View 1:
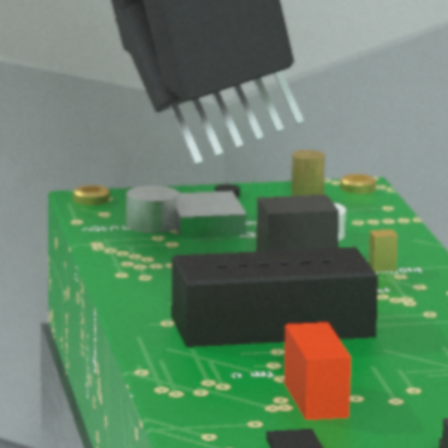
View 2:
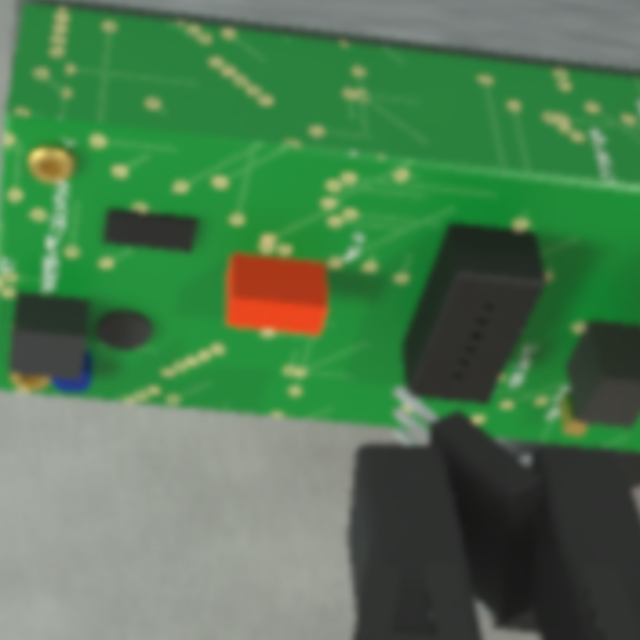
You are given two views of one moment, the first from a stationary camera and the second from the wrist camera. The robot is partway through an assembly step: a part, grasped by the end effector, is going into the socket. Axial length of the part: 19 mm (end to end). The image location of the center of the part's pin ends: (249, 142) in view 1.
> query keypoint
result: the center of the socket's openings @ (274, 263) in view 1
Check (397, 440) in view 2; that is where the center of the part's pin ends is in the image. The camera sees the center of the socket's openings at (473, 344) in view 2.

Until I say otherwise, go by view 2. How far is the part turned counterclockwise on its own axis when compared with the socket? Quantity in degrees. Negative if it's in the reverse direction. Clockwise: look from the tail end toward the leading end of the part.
7

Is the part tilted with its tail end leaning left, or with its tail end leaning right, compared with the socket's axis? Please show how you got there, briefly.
Leading end at (397, 440)
10 mm back along its center line: (459, 496)
If it were straight, that would be at (406, 526)
The difference has a component of 55.9 px right
At about 10.4 px/mm, that's 55.9 / 10.4 = 5.4 mm
Its tail end leans asin(5.4 / 10) = 33° that way, so its leading end points left
Answer: Right

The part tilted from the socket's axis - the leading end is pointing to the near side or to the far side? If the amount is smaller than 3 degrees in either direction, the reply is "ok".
Far side

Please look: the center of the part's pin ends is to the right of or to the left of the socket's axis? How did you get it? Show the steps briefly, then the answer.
Leading end at (397, 440), socket at (473, 344)
Gap along the axis ≈ 18.7 mm
Pushed straight in, it lands at (383, 301)
Its miss has a component of 84.4 px left
Scale that way ≈ 8.88 px/mm
Offset = 84.4 / 8.88 = 9.5 mm
Answer: Left

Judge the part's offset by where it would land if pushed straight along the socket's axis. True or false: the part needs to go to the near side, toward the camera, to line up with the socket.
False

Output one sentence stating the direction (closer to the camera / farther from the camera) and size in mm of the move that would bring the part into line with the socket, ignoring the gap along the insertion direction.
Move it 9.4 mm farther from the camera.
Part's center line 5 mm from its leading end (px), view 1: (231, 102)
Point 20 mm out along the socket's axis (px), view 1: (277, 101)
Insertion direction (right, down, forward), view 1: [0.00, 0.96, 0.27]
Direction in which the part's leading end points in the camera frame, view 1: [0.39, 0.91, -0.16]
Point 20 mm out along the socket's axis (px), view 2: (498, 492)
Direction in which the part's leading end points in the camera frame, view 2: [-0.49, -0.38, 0.78]
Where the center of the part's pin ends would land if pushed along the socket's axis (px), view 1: (246, 300)

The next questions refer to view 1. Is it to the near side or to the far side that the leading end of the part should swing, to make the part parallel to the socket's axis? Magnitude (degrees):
24 degrees to the far side

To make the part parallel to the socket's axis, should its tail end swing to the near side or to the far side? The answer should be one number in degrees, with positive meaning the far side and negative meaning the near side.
-24
